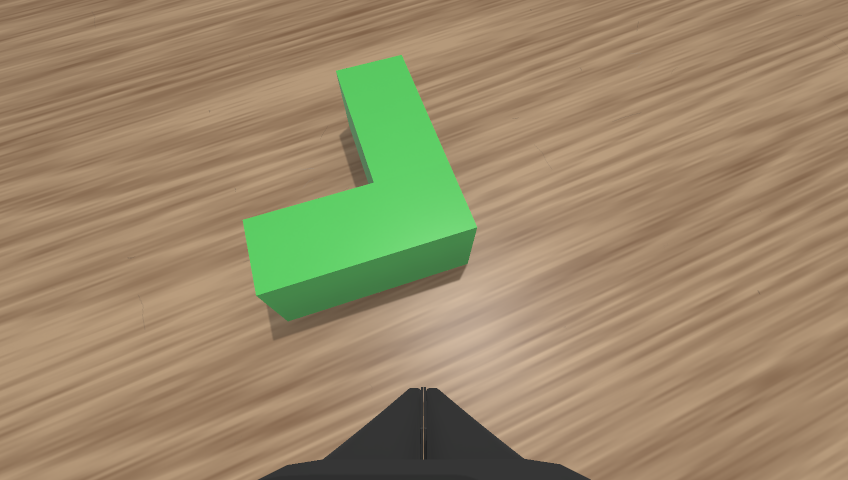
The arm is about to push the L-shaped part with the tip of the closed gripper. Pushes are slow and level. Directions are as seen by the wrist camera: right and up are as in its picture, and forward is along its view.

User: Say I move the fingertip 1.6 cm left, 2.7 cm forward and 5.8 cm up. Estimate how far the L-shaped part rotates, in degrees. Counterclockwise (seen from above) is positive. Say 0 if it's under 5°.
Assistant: 0
